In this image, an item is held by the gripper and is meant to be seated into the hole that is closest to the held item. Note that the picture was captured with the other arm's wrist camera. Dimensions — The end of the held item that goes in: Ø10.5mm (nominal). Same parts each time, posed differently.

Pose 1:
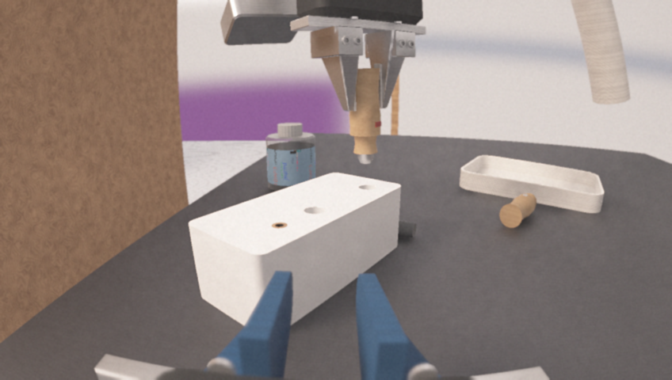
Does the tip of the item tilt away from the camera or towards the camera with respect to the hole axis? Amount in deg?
1.3° away
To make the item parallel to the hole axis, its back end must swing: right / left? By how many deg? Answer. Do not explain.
1.8° right
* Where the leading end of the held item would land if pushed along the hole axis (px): [365, 185]

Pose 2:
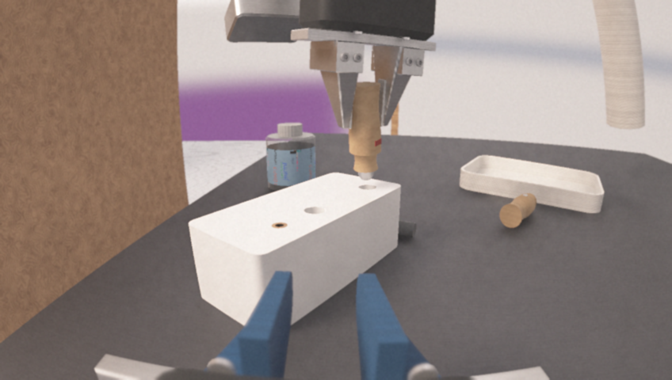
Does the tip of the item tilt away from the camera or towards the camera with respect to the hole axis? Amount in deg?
8.2° away
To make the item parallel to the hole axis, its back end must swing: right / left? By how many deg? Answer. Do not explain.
2.3° right
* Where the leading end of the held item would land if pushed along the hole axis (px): [365, 187]

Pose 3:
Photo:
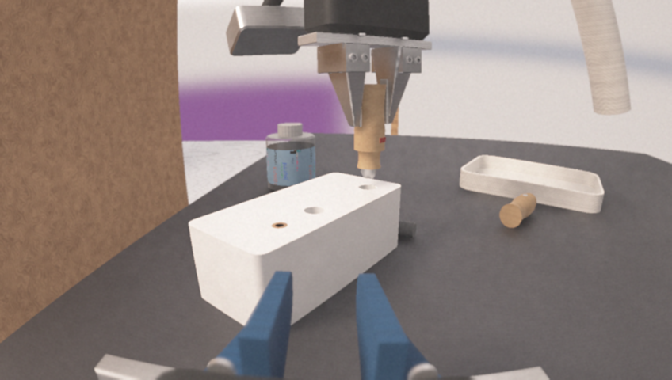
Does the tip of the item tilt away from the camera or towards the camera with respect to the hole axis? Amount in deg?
0.0°
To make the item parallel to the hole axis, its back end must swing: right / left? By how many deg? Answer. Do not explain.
0.0°
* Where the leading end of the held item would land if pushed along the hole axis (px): [368, 185]

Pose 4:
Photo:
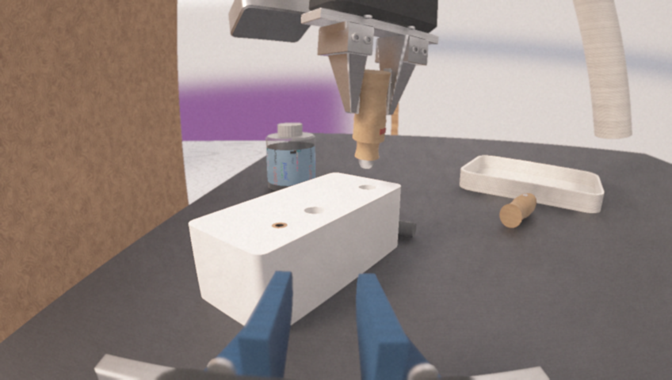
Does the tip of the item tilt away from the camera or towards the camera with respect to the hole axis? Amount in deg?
8.2° away
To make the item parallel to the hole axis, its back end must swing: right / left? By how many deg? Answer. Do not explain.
3.8° left
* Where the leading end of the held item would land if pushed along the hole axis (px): [365, 187]
